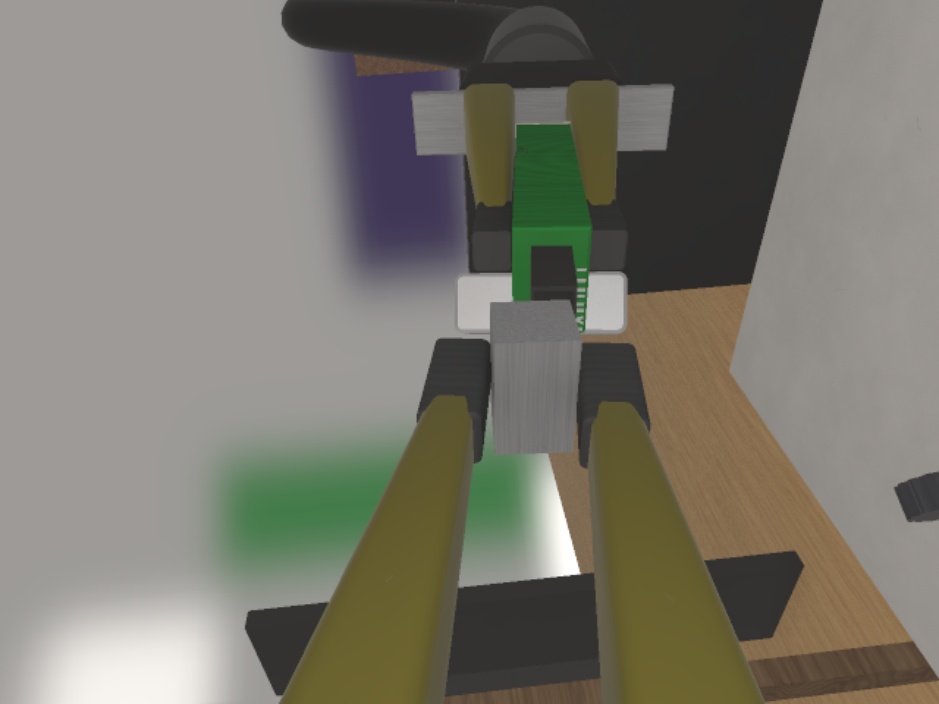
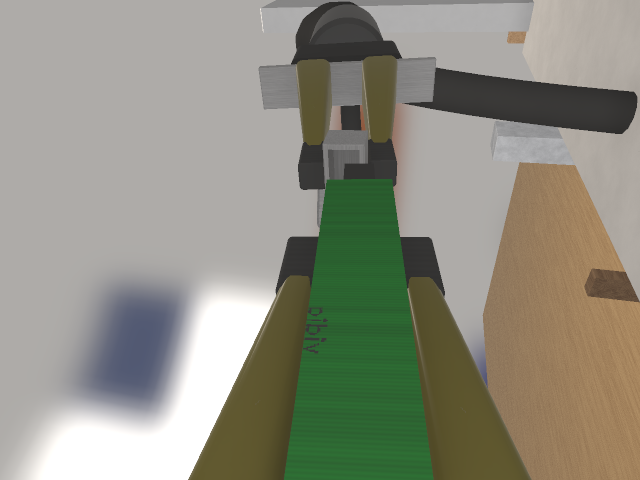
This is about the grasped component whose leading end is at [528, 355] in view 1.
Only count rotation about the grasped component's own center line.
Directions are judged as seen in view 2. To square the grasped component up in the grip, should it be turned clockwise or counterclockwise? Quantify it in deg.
0 degrees
